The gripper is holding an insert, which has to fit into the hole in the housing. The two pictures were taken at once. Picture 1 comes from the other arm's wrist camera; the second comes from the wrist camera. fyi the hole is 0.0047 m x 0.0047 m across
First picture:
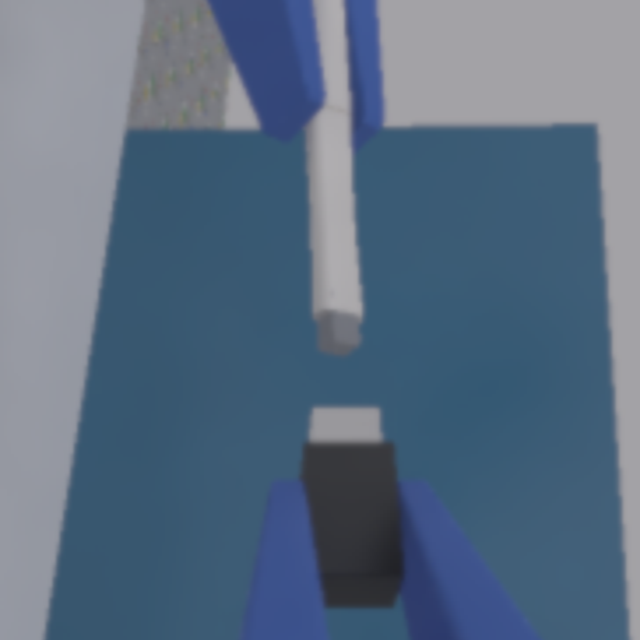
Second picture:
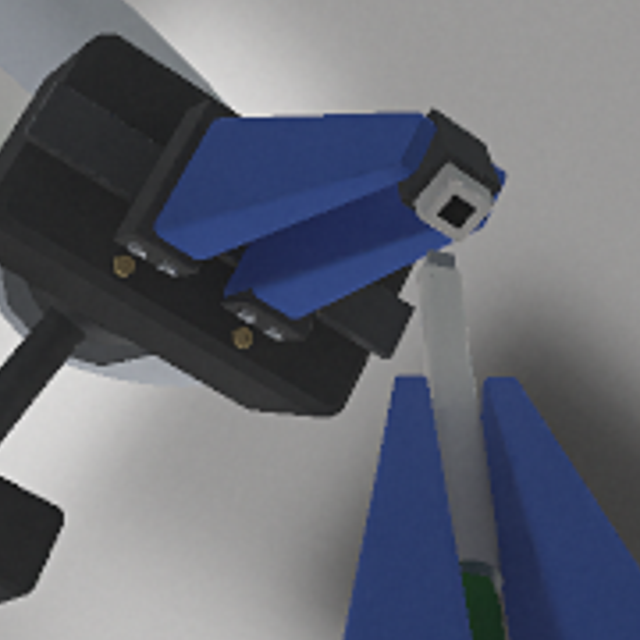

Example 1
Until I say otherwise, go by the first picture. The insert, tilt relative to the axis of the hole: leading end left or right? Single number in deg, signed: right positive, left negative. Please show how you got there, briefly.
Leading end at (339, 348)
50 mm back along its center line: (323, 54)
If it were straight, that would be at (323, 74)
The difference has a component of 1.5 px right
At about 6.42 px/mm, that's 1.5 / 6.42 = 0.2 mm
Its rear end leans asin(0.2 / 50) = 0° that way
=> 0

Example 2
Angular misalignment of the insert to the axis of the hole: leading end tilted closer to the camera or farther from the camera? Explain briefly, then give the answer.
Leading end at (339, 348)
50 mm back along its center line: (323, 54)
If it were straight, that would be at (323, 74)
The difference has a component of 21.9 px closer to the camera
At about 4.37 px/mm, that's 21.9 / 4.37 = 5.0 mm
Its rear end leans asin(5.0 / 50) = 6° that way, so its leading end points farther from the camera
=> farther

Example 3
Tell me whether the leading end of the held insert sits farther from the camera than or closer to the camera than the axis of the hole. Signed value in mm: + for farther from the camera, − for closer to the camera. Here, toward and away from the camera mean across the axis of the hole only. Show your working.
The first picture: leading end at (339, 348), hole at (343, 421)
The second picture: leading end at (437, 261), hole at (456, 212)
Let g be the gap along the axis, d the offset away from the first picture's camera, and s the offset to the right in the first picture
s ≈ 0.1 mm
In the first picture it looks 9.8 mm out along the axis: 0.89 g - 0.46 d = 9.8
In the second picture it looks -5.0 mm across the axis (right is positive): 0.87 d + 0.5 s = -5.0
Solving: g = 8.0 mm, d = -5.8 mm
=> -5.8
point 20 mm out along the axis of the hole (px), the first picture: (335, 297)
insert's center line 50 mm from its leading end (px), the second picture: (461, 490)
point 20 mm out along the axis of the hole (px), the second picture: (475, 274)
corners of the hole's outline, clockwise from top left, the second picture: (454, 193), (477, 208), (458, 230), (436, 215)
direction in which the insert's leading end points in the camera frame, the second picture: [0.00, -0.46, 0.89]
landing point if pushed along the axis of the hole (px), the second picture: (431, 236)
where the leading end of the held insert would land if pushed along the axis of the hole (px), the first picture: (342, 401)
